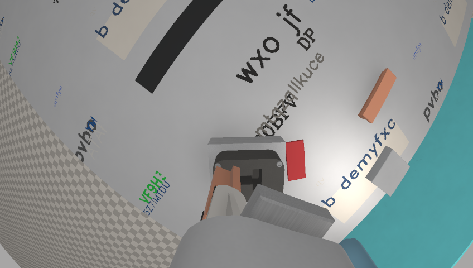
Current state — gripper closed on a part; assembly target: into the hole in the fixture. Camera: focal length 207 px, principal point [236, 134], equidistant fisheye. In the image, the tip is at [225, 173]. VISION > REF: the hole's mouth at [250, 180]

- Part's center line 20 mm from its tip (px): [224, 183]
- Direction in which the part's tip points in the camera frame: [0.00, -0.23, 0.97]
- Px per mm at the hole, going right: 1.1
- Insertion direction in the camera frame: [0.00, -0.23, 0.97]
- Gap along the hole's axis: 10 mm
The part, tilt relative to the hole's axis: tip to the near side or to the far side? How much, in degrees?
0°
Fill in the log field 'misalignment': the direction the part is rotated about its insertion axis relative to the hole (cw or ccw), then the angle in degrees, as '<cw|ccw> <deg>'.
cw 25
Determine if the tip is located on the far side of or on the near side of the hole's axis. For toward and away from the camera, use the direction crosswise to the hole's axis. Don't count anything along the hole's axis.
Near side
